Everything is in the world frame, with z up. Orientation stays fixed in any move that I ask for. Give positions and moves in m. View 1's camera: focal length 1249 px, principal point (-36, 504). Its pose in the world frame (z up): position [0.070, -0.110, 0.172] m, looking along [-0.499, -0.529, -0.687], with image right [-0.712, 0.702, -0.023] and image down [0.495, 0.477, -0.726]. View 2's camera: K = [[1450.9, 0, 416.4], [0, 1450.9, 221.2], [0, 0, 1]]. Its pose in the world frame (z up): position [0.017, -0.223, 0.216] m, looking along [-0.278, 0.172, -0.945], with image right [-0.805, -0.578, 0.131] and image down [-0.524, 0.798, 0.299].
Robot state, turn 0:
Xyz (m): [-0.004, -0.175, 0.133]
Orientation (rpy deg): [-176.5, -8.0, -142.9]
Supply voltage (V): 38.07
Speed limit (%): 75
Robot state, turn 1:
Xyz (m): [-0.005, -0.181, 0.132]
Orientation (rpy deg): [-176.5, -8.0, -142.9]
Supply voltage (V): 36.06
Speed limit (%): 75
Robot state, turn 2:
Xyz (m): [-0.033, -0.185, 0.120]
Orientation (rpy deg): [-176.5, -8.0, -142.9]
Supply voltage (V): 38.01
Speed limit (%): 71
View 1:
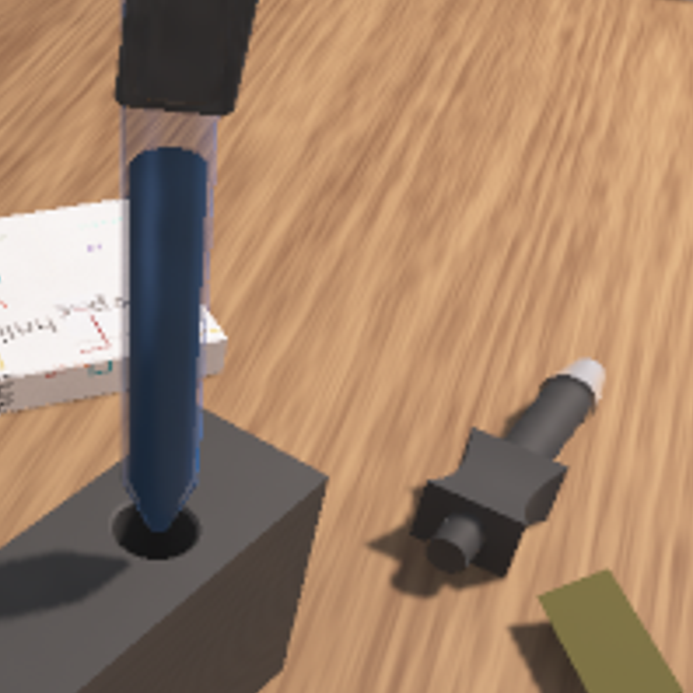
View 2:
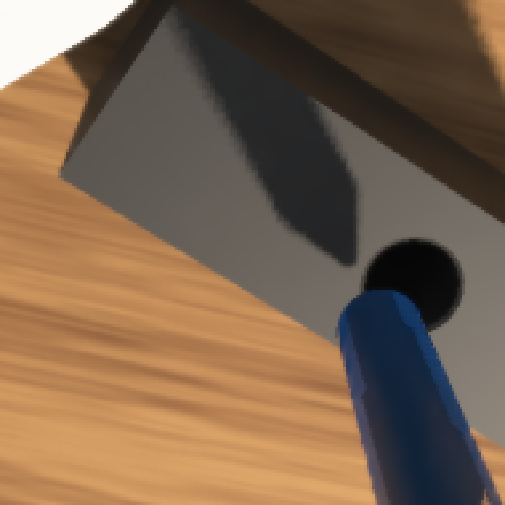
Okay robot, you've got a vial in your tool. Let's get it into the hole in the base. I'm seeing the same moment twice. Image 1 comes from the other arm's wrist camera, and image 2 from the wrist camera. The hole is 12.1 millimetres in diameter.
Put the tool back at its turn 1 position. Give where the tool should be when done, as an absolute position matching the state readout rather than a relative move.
[-0.005, -0.181, 0.132]

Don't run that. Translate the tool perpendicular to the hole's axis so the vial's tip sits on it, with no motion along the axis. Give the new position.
[-0.037, -0.189, 0.120]

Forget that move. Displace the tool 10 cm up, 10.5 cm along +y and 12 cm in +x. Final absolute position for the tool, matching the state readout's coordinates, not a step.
[0.087, -0.080, 0.220]
